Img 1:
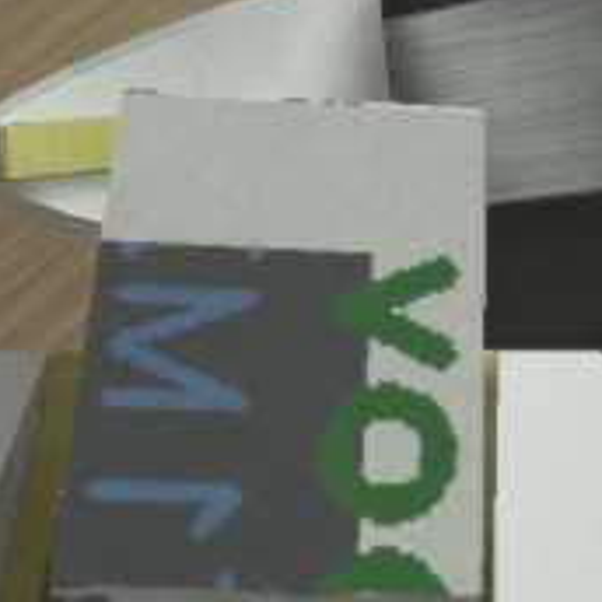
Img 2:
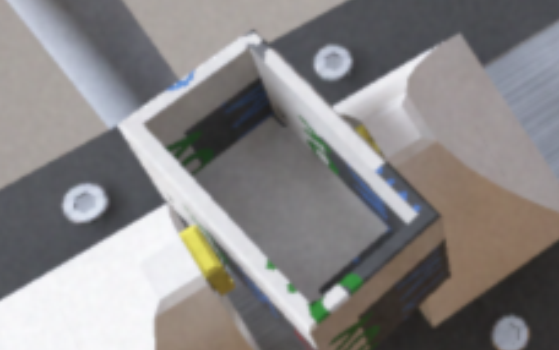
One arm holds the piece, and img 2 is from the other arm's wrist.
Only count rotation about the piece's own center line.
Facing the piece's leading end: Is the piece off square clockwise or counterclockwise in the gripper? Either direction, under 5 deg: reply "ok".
Counterclockwise
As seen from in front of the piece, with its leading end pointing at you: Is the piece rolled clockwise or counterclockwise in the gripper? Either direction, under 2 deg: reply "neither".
Counterclockwise
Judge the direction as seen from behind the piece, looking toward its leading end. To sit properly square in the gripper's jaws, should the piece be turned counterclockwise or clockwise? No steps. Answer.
Counterclockwise
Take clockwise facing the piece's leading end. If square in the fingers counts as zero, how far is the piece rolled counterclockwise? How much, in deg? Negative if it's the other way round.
9
